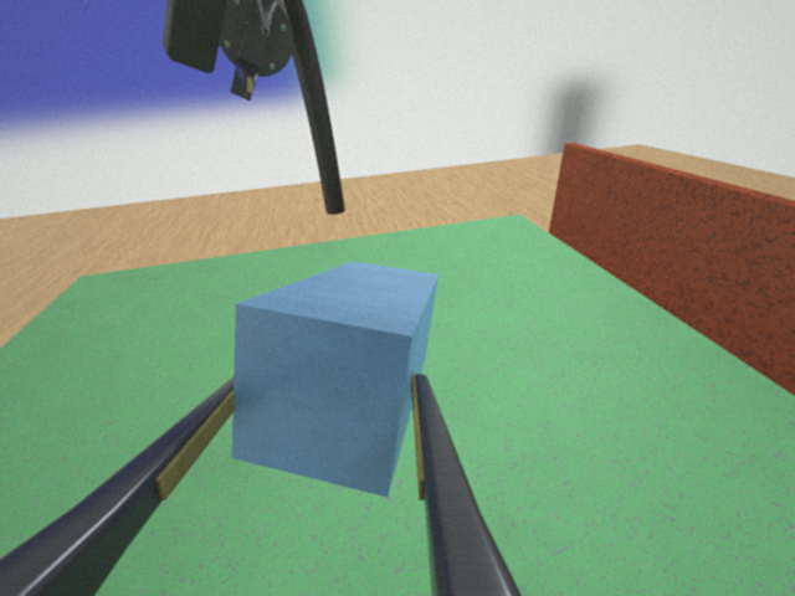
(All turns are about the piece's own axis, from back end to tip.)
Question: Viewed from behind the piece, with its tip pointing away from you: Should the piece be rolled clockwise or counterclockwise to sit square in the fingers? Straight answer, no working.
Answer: Counterclockwise
